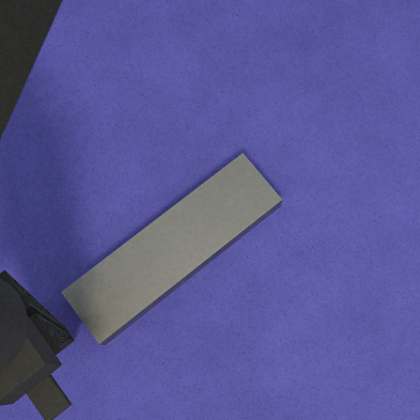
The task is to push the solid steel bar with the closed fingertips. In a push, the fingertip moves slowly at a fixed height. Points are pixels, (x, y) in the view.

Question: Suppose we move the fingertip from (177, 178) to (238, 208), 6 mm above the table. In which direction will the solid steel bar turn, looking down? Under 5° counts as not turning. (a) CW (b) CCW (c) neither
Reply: a
